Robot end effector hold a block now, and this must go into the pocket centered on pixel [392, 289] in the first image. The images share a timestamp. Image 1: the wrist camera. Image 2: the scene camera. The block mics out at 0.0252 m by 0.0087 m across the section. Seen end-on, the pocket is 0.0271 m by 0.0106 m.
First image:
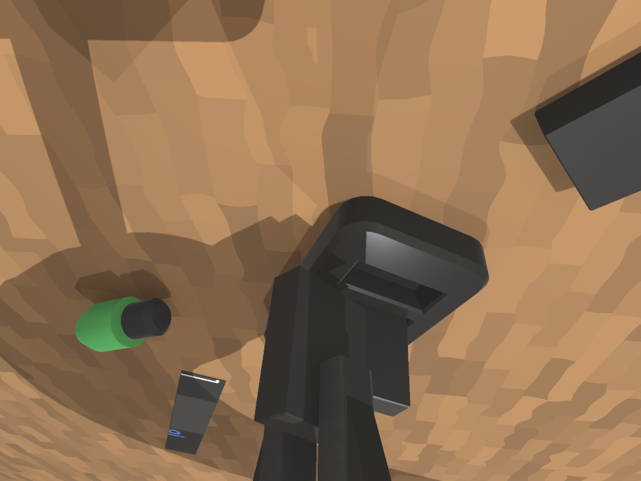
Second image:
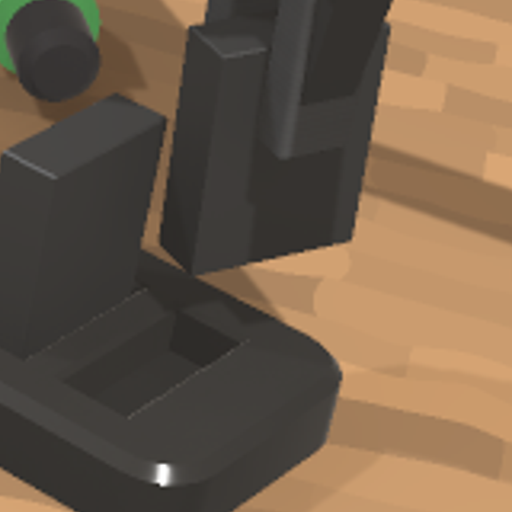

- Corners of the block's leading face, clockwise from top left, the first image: (274, 276), (300, 264), (365, 308), (340, 318)
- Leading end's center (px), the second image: (255, 243)
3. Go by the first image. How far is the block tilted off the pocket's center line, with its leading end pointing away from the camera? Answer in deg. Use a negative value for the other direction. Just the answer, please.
-3.3
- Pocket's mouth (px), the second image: (153, 357)
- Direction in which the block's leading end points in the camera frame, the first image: [0.05, -0.77, 0.63]
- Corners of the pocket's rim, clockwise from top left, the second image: (60, 376), (178, 304), (243, 338), (126, 413)
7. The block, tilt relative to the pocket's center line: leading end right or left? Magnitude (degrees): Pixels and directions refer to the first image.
Left, 2.6°
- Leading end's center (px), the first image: (322, 293)
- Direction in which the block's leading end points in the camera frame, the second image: [-0.05, 0.83, 0.56]
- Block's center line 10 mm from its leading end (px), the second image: (265, 181)
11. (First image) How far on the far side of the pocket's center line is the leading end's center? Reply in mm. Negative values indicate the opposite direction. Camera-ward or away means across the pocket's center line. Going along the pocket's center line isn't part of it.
-9.3
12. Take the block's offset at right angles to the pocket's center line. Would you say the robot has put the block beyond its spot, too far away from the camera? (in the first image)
No
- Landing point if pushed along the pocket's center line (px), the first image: (325, 264)
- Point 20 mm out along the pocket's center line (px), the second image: (181, 228)
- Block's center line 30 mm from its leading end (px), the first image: (314, 415)
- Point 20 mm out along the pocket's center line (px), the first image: (393, 354)
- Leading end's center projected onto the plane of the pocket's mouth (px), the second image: (241, 302)
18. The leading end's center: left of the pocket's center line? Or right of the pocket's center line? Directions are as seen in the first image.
Left
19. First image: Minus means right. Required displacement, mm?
-18.6 mm
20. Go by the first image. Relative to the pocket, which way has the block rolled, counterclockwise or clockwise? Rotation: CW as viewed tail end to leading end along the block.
Clockwise
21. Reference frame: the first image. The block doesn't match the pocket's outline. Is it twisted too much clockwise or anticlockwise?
clockwise
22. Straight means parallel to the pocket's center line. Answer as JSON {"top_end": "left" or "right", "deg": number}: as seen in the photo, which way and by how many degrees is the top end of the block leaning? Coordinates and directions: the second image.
{"top_end": "left", "deg": 3.4}
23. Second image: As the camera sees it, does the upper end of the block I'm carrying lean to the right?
No
